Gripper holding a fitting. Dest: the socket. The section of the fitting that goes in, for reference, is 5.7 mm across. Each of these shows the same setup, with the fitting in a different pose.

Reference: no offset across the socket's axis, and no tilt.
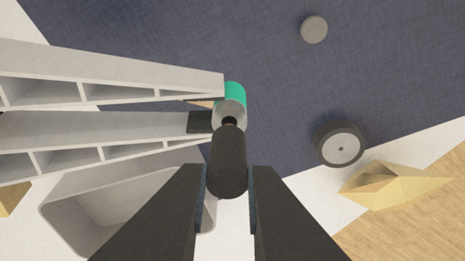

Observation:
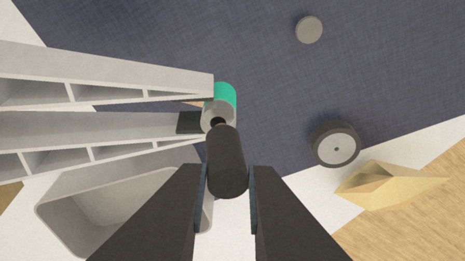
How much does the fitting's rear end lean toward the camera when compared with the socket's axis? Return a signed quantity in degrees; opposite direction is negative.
0

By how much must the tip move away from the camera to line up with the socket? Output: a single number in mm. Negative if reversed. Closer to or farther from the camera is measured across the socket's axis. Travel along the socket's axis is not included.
1

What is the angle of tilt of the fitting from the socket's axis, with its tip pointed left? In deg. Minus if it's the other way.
6
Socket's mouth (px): [218, 123]
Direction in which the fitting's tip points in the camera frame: [-0.10, -0.55, 0.83]

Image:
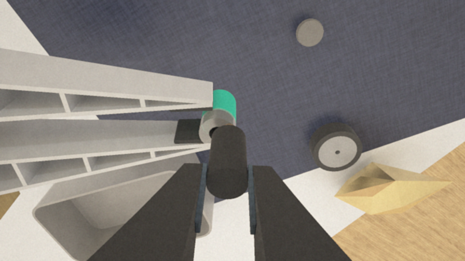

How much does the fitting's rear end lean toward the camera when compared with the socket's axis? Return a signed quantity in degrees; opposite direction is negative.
0

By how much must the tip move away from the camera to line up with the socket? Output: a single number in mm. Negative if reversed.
2

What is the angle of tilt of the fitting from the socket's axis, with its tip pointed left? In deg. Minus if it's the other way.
0
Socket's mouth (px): [217, 133]
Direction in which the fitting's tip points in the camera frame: [0.01, -0.54, 0.84]

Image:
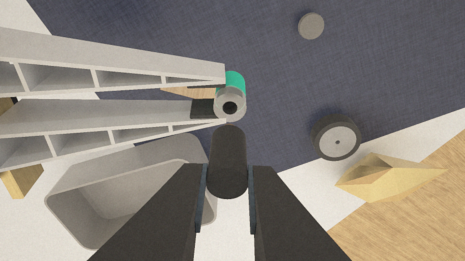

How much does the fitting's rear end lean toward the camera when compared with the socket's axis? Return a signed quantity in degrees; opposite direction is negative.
0

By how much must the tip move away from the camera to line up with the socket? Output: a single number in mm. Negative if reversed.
0

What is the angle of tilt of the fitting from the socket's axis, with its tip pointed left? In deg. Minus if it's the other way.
0
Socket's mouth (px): [229, 108]
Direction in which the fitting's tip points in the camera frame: [0.01, -0.54, 0.84]

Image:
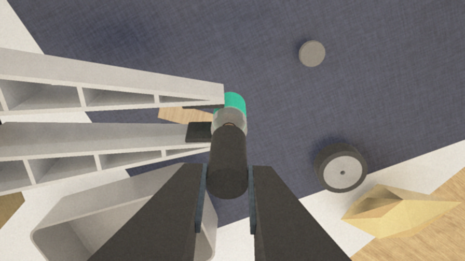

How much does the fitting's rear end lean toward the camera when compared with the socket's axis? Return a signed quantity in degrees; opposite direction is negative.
-6

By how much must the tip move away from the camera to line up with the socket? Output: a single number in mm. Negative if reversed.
1

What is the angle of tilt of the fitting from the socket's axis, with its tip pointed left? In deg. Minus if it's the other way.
0
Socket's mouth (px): [229, 130]
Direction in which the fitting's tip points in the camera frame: [0.01, -0.54, 0.84]

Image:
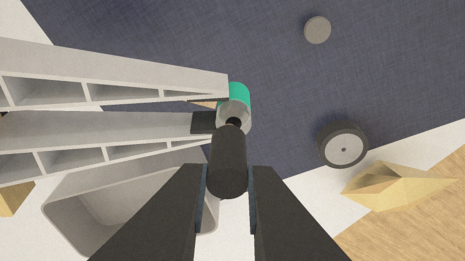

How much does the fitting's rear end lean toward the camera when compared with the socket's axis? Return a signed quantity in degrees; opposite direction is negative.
0

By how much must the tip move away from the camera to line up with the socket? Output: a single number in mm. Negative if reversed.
0

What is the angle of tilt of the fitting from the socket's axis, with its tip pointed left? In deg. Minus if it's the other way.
0
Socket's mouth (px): [233, 123]
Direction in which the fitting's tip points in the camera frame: [0.01, -0.54, 0.84]

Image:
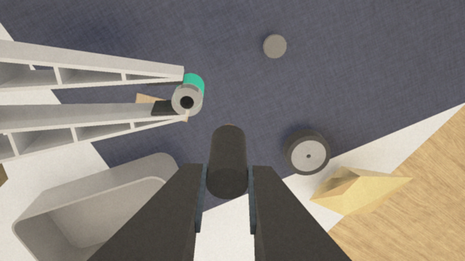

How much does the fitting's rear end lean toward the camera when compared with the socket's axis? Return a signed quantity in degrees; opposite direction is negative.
-7

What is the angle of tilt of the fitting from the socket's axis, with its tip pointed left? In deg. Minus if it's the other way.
-3
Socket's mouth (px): [186, 102]
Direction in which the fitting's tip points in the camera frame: [0.01, -0.54, 0.84]

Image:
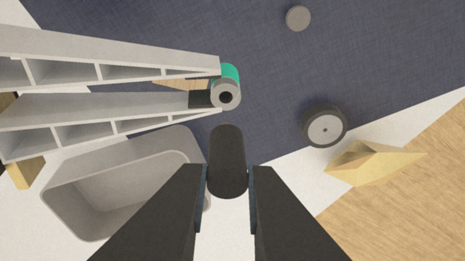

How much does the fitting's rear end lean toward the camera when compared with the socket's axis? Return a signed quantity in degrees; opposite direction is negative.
0

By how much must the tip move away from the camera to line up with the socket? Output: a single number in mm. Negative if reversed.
2

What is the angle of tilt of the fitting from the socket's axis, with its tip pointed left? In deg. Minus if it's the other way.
0
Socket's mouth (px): [225, 97]
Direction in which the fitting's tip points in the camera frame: [-0.04, -0.56, 0.83]
